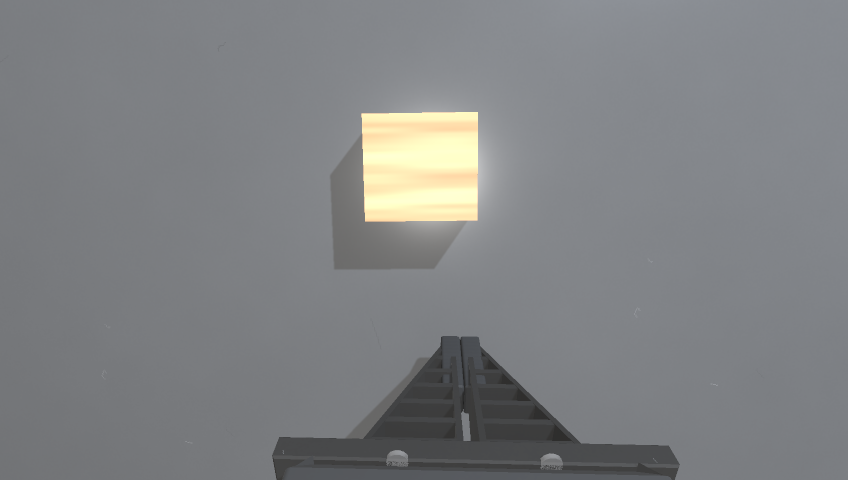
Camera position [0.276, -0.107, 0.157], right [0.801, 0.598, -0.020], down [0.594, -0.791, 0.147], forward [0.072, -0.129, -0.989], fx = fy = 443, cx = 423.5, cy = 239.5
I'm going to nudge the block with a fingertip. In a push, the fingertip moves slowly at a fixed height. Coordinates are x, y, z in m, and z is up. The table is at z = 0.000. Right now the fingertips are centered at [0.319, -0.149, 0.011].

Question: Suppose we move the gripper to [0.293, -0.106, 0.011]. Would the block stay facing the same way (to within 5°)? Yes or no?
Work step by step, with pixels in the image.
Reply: The push goes from [459, 348] to [476, 202].
In the image, it goes mostly up.
The center of mass is at [421, 168].
The push's line passes right of the center of mass.
Pushing up, right of the center of mass, turns it counterclockwise.
Answer: No
